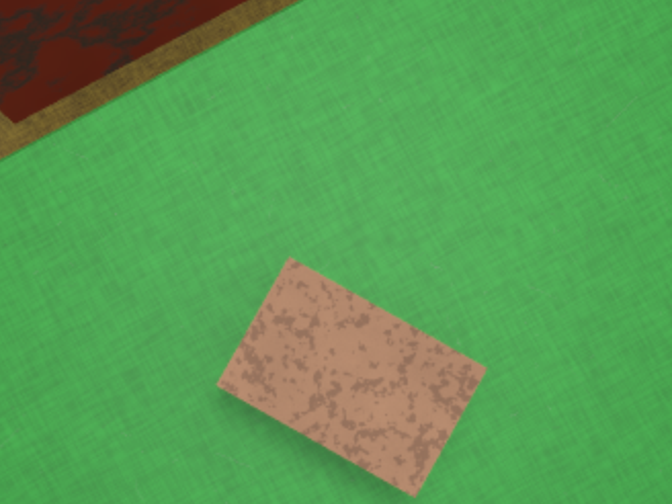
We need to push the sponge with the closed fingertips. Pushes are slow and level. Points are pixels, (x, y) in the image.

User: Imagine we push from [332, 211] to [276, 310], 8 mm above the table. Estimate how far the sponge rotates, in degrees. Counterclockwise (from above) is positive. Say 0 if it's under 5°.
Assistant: 23
